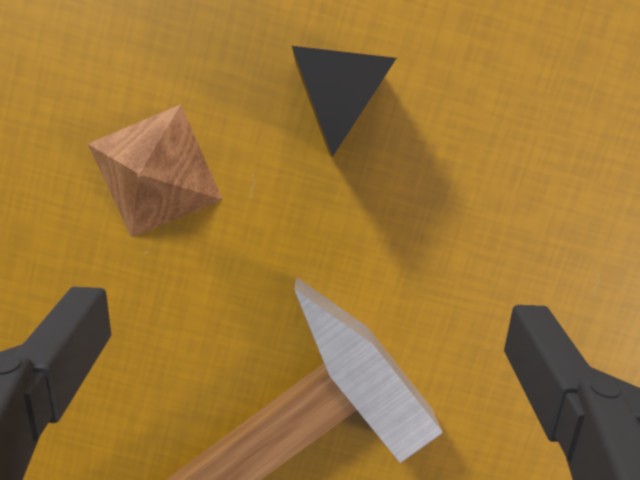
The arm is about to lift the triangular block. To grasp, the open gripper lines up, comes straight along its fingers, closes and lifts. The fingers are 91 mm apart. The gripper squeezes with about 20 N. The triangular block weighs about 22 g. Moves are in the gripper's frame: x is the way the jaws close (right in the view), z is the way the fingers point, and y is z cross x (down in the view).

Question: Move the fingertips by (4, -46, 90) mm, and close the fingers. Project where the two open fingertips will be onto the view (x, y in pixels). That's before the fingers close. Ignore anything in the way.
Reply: (198, 57) and (465, 69)

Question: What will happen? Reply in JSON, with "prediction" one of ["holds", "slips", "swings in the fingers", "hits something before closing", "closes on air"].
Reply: {"prediction": "holds"}

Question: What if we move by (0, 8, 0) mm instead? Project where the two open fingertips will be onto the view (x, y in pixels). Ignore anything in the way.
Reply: (113, 341) and (501, 356)
